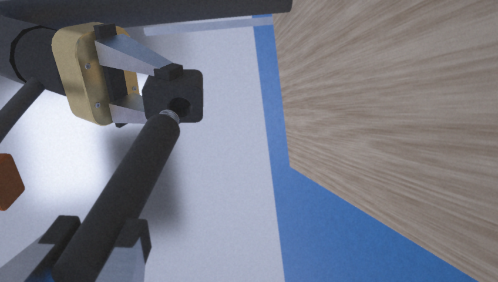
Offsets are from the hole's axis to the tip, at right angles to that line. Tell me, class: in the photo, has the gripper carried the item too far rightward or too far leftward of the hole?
It has carried it too far leftward.

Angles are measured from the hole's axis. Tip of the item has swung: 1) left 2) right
2

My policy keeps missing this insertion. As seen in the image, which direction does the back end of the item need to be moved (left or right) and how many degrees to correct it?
Right, 8.0 degrees
